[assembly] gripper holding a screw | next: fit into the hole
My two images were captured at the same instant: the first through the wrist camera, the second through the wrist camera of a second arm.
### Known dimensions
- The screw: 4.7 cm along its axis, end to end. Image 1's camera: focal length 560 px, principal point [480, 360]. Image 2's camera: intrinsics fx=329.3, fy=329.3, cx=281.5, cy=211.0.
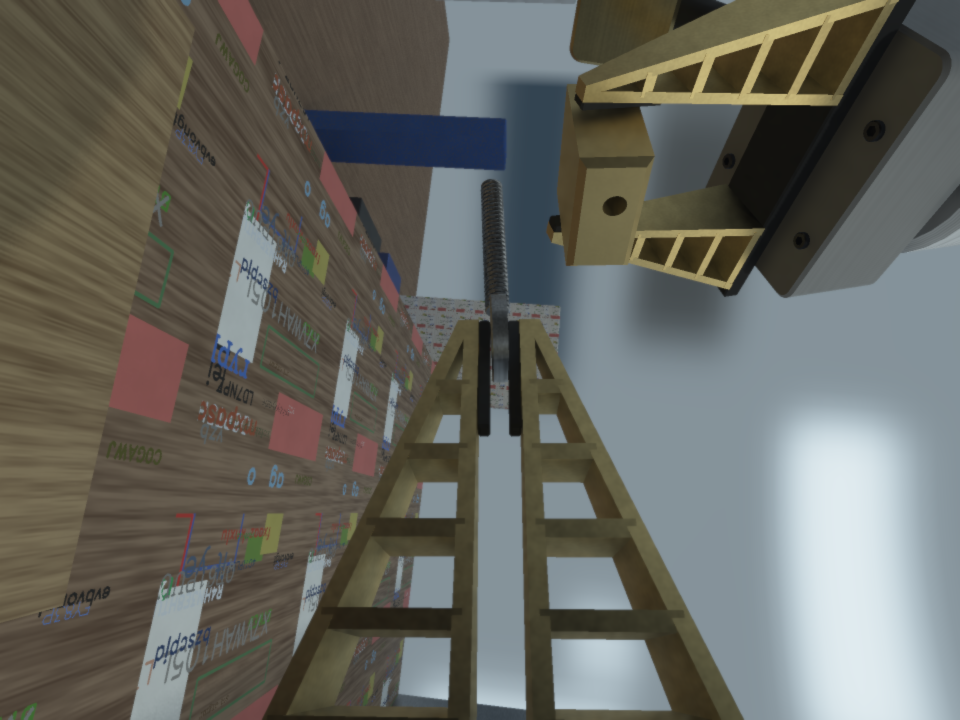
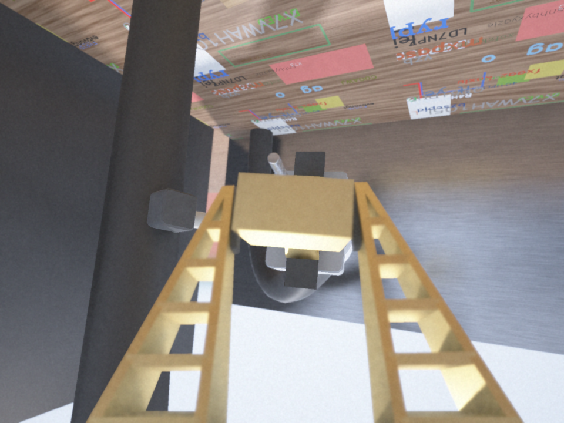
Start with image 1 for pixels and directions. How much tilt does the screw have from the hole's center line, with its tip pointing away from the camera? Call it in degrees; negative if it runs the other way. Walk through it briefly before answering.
Tip at [491, 186]
30 mm back along its center line: [496, 295]
If it were straight, that would be at [492, 282]
The difference has a component of 14.9 px farther from the camera
At about 3.63 px/mm, that's 14.9 / 3.63 = 4.1 mm
Its tail end leans asin(4.1 / 30) = 8° that way, so its tip points closer to the camera
So: -8
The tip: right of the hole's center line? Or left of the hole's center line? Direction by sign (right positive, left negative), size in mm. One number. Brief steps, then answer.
Tip at [491, 186], hole at [614, 206]
Gap along the axis ≈ 1.6 mm
Pushed straight in, it lands at [491, 181]
Its miss has a component of 119.9 px left
Scale that way ≈ 4.39 px/mm
Offset = 119.9 / 4.39 = 27.3 mm
So: -27.3
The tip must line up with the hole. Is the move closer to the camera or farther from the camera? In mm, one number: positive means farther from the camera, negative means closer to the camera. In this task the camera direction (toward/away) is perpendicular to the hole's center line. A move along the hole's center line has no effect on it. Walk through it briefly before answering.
Tip at [491, 186], hole at [614, 206]
Gap along the axis ≈ 1.6 mm
Pushed straight in, it lands at [491, 181]
Its miss has a component of 43.7 px closer to the camera
Scale that way ≈ 3.57 px/mm
Offset = 43.7 / 3.57 = 12.2 mm
So: 12.2
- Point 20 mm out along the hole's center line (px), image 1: [627, 265]
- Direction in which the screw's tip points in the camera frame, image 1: [-0.02, -0.87, 0.49]
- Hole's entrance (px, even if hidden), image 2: [285, 229]
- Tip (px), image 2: [273, 157]
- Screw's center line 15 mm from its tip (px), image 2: [280, 172]
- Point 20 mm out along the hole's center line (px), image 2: [287, 237]
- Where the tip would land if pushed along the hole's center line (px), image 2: [272, 156]
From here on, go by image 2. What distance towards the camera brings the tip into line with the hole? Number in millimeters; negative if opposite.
29.8
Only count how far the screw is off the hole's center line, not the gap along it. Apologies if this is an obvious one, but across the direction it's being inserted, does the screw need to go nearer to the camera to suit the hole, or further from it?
nearer
